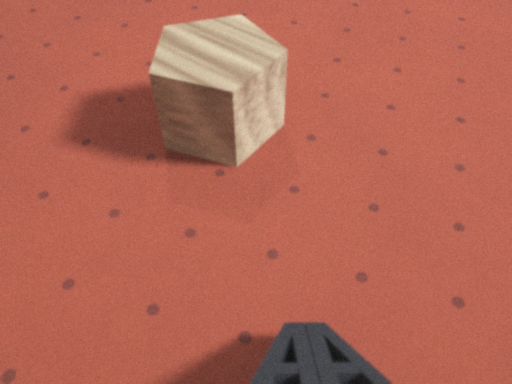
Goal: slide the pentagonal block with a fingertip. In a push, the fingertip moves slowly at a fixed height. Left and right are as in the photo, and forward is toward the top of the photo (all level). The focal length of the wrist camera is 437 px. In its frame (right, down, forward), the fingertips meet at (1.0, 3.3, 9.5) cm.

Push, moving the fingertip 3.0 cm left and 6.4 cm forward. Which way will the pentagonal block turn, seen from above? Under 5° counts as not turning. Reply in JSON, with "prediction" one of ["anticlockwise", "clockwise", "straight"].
{"prediction": "clockwise"}
